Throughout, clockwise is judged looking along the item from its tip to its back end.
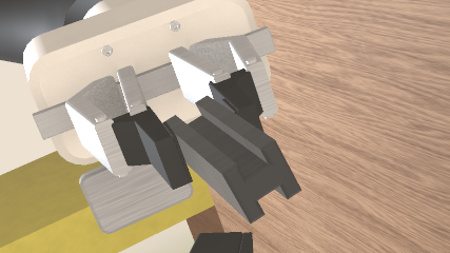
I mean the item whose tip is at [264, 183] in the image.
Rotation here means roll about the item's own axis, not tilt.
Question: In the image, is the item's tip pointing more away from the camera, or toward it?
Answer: toward
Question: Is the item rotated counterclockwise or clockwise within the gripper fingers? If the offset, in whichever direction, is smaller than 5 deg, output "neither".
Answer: counterclockwise
